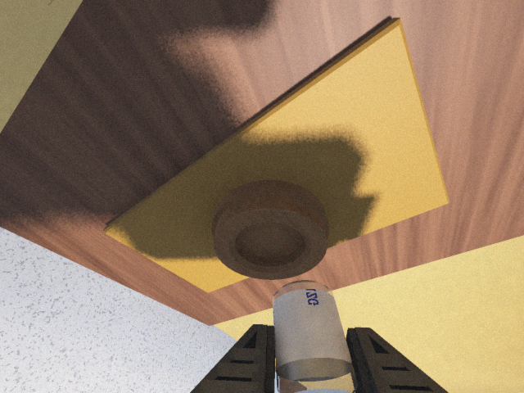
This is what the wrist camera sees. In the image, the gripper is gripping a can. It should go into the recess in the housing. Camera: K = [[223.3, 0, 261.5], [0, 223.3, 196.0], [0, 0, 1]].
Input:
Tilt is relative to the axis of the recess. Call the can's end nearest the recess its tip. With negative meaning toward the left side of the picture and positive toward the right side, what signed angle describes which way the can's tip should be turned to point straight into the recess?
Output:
+3°
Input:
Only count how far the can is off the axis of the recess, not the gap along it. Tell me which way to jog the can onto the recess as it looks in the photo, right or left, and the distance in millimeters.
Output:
Left, 12 millimeters
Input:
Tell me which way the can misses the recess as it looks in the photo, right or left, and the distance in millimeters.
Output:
Right, 12 millimeters
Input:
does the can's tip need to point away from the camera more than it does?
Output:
no
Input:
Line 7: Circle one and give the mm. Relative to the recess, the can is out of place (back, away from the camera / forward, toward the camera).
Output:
Back, away from the camera, 12 mm
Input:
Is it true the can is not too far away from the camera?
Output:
No
